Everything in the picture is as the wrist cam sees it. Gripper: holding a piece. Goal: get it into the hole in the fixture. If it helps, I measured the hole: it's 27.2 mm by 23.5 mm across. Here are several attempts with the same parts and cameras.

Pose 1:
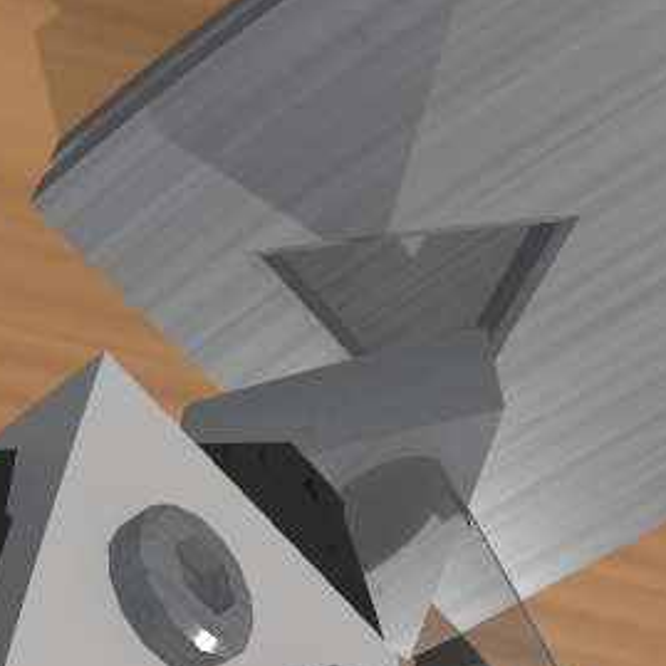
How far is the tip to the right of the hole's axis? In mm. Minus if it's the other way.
-7

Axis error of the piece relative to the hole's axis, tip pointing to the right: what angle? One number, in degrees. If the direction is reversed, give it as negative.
3

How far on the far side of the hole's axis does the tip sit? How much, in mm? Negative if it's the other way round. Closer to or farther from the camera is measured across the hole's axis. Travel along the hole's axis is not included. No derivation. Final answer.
3

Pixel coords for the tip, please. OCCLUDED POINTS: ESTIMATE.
(356, 432)

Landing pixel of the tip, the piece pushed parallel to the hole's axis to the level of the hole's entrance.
(348, 360)

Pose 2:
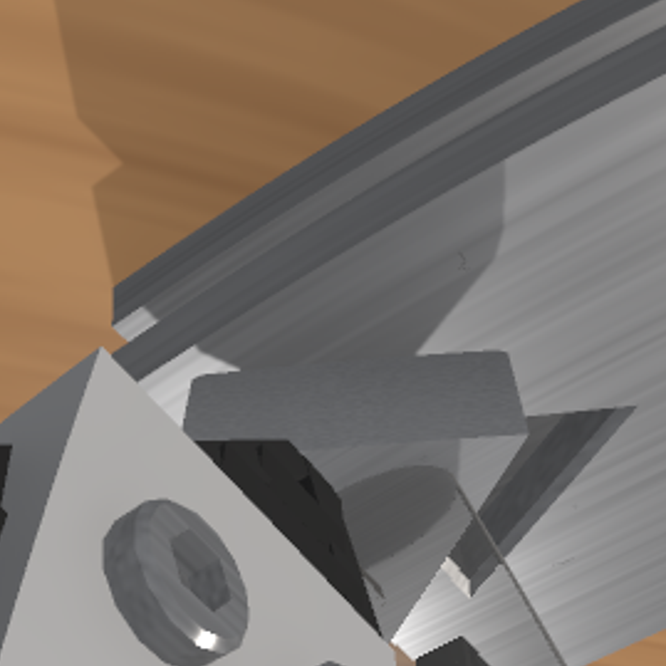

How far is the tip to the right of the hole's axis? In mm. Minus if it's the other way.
-9

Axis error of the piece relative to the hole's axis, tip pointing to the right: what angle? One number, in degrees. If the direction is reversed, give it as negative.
5

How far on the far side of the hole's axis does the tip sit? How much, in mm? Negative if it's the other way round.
-15

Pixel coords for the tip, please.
(356, 432)

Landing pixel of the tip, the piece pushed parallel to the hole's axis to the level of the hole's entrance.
(350, 404)

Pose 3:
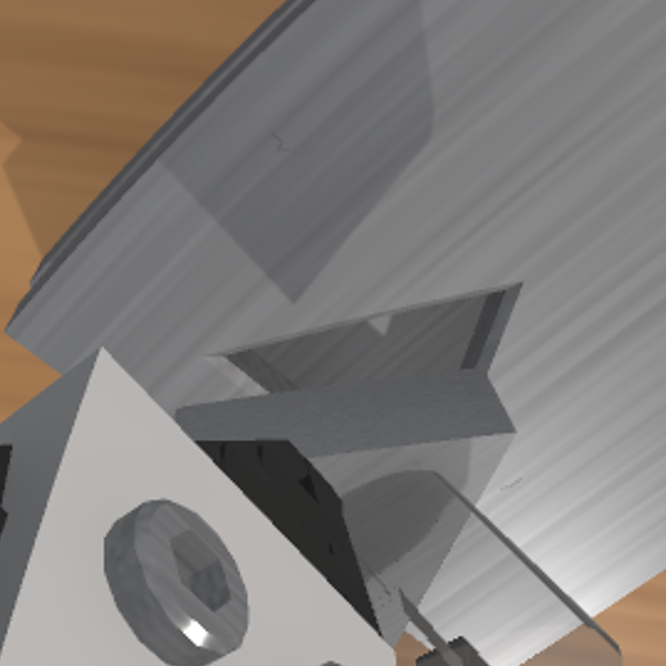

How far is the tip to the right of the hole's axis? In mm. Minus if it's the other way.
-4

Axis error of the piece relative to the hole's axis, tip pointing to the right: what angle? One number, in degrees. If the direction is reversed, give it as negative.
-5

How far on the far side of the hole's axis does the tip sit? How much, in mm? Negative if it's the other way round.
-1

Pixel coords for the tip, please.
(338, 459)

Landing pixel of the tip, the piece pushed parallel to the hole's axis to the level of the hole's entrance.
(337, 391)

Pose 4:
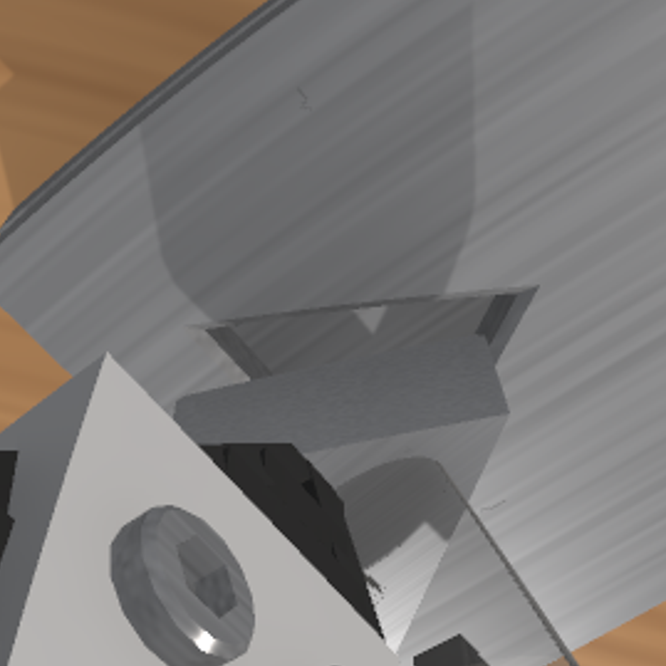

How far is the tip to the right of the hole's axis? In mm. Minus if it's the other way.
-2

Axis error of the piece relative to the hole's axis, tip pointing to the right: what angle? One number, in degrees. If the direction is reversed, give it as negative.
-1

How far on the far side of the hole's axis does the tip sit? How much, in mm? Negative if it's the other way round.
2

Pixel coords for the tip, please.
(347, 433)

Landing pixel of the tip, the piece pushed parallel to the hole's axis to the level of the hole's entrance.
(346, 410)

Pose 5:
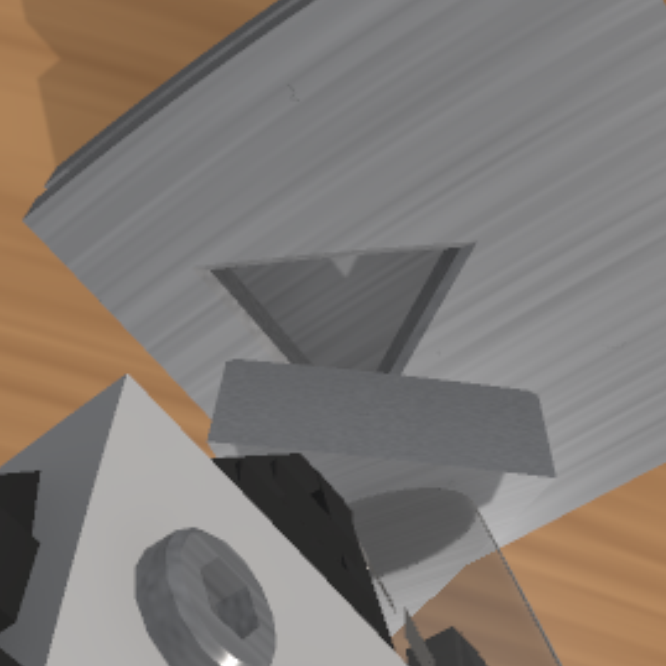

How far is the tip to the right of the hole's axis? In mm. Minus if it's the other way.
3

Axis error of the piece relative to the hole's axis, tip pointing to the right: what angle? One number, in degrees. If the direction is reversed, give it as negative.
2

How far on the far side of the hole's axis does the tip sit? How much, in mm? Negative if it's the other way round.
-4

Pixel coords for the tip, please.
(373, 443)

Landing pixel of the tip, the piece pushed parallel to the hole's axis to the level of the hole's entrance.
(365, 294)

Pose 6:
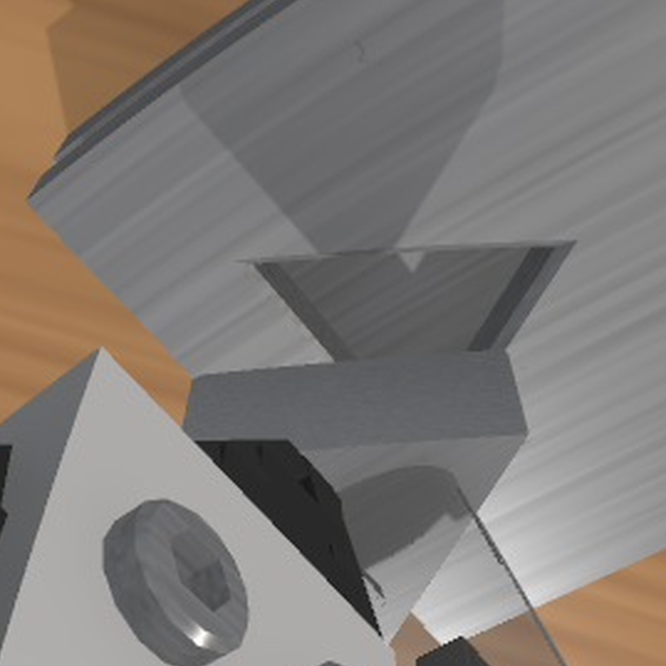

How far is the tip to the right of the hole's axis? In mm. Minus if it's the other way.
-5

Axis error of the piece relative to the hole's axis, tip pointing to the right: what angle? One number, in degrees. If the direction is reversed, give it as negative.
-1

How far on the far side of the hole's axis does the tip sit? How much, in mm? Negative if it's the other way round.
3

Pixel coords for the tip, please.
(356, 432)

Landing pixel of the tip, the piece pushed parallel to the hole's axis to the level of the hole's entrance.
(357, 364)

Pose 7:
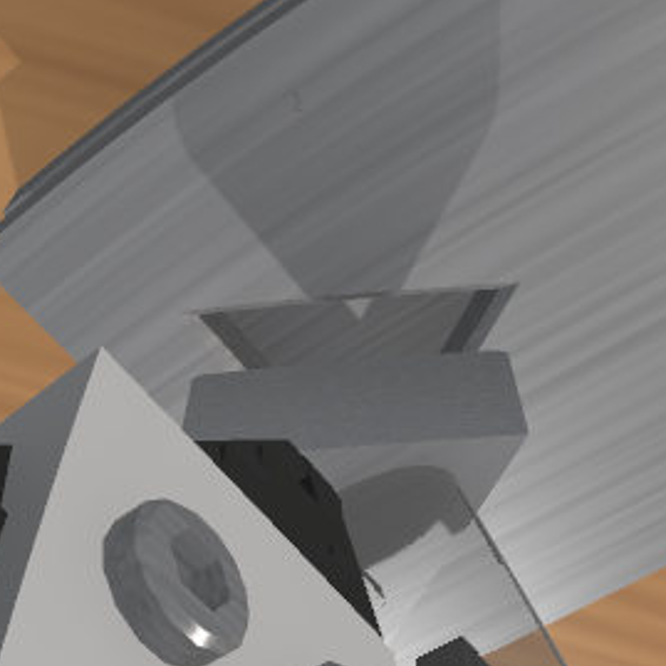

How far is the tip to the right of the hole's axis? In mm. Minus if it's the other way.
0

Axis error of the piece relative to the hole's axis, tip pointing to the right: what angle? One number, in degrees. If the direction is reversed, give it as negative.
0

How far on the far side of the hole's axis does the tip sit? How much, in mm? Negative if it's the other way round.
0

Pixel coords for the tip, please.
(356, 432)

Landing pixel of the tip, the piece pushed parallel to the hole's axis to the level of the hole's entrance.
(355, 379)

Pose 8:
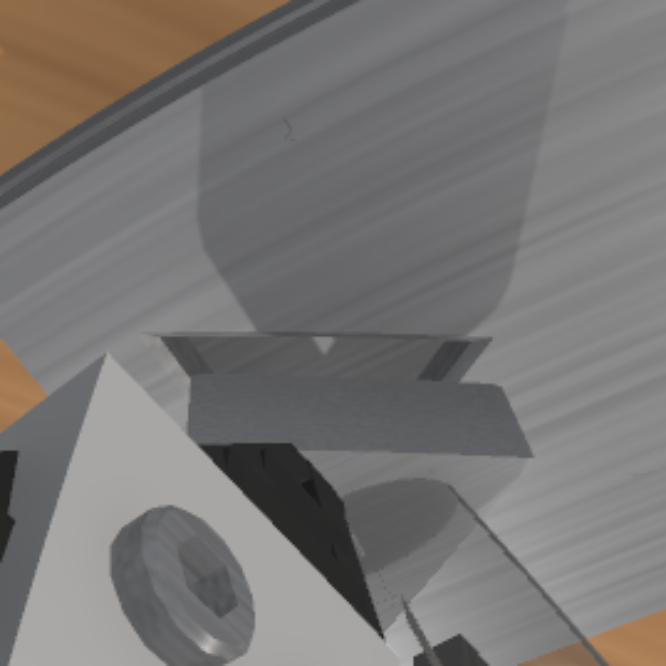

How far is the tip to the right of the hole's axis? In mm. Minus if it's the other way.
2

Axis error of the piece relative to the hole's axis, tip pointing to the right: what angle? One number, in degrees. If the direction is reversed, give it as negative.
-5

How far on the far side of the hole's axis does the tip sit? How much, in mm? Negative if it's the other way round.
0

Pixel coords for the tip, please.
(340, 450)

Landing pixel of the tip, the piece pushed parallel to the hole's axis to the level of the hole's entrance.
(340, 421)
